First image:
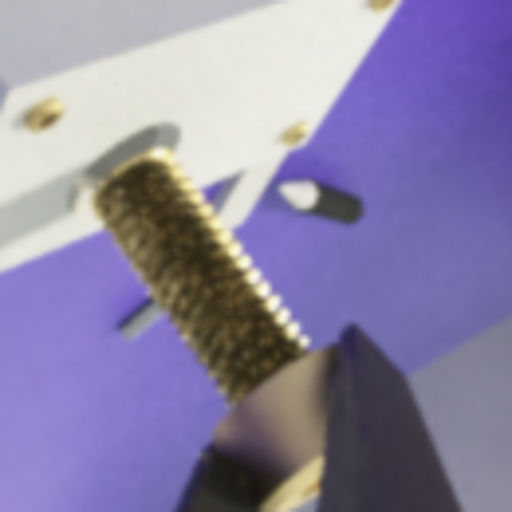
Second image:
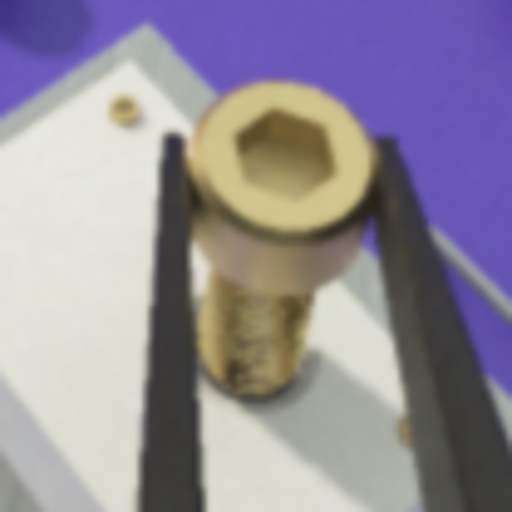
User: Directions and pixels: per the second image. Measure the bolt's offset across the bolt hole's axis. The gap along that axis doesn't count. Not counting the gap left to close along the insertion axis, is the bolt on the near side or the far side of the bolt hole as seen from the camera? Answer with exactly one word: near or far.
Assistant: near

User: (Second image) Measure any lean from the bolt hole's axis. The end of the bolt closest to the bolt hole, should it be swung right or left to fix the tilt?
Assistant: It should be swung right.

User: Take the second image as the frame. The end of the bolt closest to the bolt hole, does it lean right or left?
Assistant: It leans left.

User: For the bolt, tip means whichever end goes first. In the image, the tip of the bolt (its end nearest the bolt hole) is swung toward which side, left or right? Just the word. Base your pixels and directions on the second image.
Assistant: left
